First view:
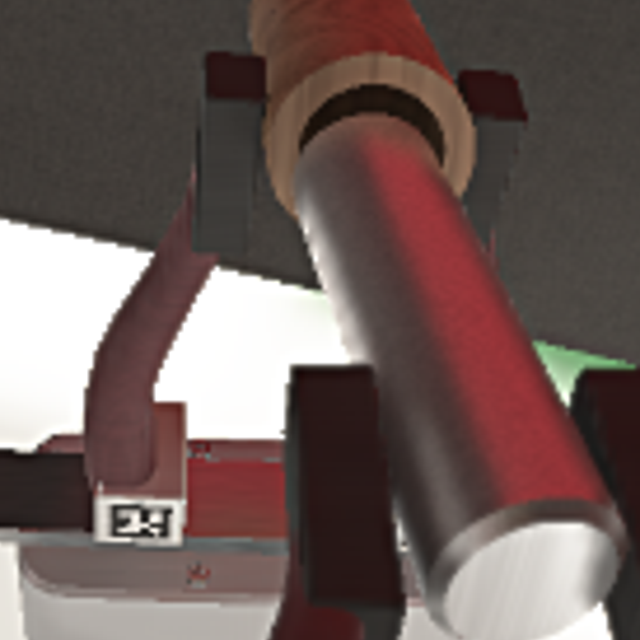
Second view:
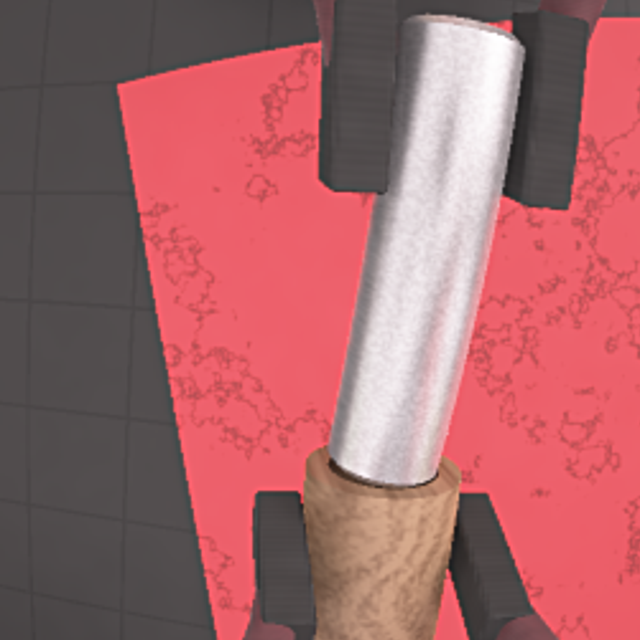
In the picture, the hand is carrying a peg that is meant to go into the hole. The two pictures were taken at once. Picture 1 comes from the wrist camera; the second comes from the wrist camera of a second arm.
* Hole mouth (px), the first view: [372, 153]
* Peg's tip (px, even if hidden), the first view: [362, 174]
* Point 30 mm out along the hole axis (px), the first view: [403, 255]
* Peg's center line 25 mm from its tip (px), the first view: [406, 275]
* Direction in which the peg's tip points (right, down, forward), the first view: [-0.09, -0.59, 0.80]
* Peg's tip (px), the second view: [380, 464]
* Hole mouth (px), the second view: [383, 466]
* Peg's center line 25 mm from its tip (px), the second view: [410, 332]
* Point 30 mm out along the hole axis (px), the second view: [395, 304]
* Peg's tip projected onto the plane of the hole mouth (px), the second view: [380, 471]
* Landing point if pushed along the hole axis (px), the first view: [360, 169]
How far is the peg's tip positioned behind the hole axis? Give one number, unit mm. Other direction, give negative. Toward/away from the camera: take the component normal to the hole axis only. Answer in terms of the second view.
-2.8
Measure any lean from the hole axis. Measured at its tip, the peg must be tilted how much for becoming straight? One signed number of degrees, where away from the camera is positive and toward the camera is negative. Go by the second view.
-3°
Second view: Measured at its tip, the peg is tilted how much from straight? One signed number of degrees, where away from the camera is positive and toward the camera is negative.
+3°
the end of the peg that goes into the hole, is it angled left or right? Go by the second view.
left
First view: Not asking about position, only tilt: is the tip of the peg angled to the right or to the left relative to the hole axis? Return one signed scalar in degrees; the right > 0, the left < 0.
-4
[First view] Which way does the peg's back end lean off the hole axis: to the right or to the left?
Right
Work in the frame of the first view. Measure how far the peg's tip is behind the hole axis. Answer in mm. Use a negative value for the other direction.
1.9
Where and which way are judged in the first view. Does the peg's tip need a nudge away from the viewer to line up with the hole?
No
